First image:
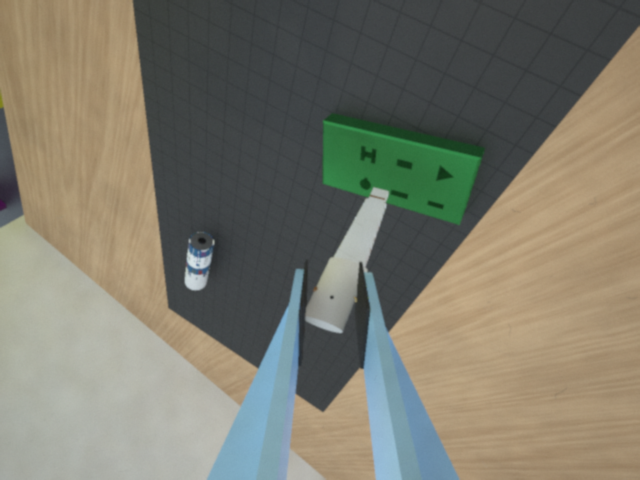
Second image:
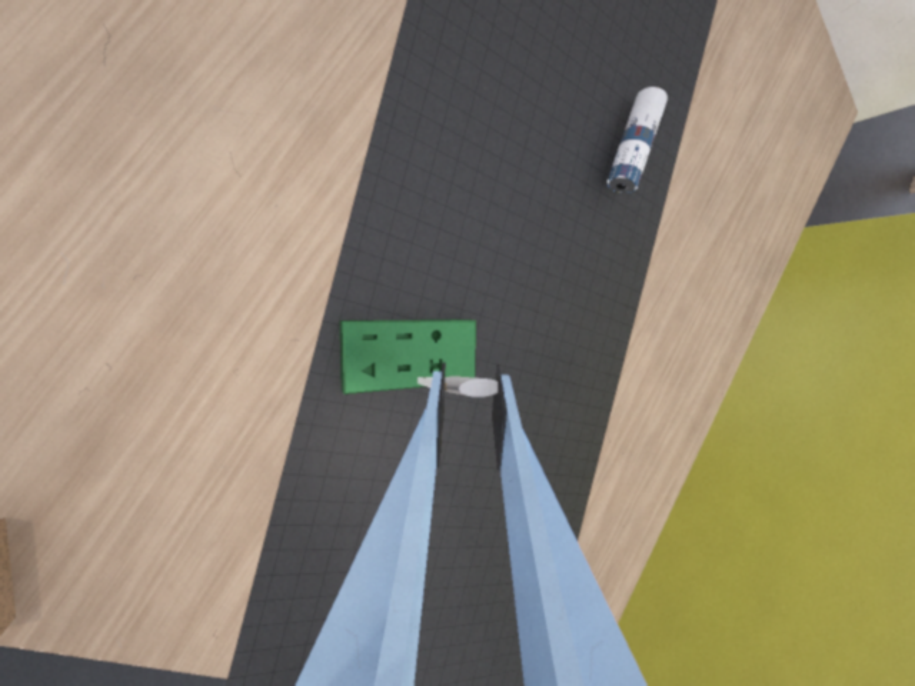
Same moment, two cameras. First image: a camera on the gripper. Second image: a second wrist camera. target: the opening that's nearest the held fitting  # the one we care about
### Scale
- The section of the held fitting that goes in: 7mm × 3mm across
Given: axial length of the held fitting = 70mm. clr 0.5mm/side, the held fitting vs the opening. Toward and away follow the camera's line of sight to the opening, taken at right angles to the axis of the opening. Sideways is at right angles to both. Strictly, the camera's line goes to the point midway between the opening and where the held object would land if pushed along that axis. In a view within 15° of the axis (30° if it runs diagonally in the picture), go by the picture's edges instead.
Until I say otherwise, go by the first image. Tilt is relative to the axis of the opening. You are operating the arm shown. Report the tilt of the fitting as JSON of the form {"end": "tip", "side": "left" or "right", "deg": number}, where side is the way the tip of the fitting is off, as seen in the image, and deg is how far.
{"end": "tip", "side": "left", "deg": 8}

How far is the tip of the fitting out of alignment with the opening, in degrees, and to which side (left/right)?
8 degrees, left

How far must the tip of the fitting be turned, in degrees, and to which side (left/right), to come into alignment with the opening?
8 degrees, right

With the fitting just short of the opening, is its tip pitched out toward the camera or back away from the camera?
Out toward the camera

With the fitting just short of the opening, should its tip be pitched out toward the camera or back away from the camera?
Back away from the camera

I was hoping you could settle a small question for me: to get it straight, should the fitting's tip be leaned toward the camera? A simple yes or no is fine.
No

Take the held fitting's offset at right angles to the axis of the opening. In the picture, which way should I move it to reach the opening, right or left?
right

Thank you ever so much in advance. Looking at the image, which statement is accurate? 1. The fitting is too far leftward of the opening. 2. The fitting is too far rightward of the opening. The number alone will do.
1

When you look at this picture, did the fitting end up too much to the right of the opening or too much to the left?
left
